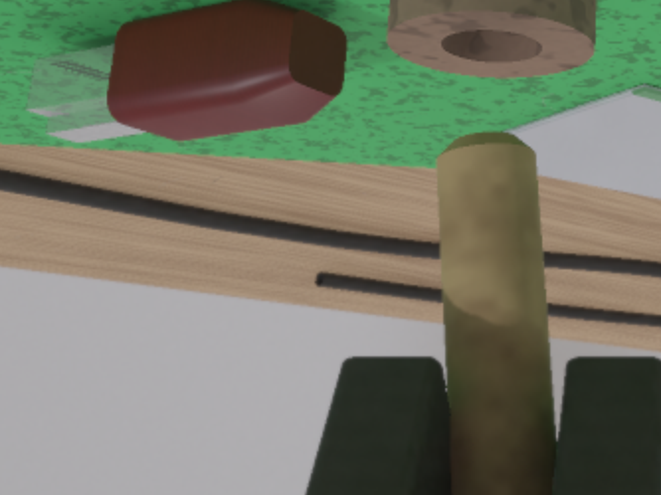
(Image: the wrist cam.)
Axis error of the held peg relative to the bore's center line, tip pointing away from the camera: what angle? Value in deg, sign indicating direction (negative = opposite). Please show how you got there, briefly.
If it were straight, the held peg would be seen about 75° from end-on
It's seen about 74° from end-on
Its rear end leans 75 - 74 = 1° closer to the camera, so its tip points farther from the camera
Final answer: 1

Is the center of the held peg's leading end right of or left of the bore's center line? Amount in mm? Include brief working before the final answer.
Tip at (485, 140), bore at (491, 46)
Gap along the axis ≈ 7.7 mm
Pushed straight in, it lands at (490, 46)
Its miss has a component of 1.2 px left
Scale that way ≈ 12.81 px/mm
Offset = 1.2 / 12.81 = 0.1 mm
Final answer: 0.1 mm left

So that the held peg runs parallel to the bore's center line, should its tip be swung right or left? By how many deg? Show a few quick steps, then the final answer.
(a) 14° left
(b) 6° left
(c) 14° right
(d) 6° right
Tip at (485, 140)
20 mm back along its center line: (501, 408)
If it were straight, that would be at (469, 410)
The difference has a component of 31.2 px right
At about 14.05 px/mm, that's 31.2 / 14.05 = 2.2 mm
Its rear end leans asin(2.2 / 20) = 6° that way, so its tip points left
Final answer: d
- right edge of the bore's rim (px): (542, 49)
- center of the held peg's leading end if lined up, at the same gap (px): (486, 141)
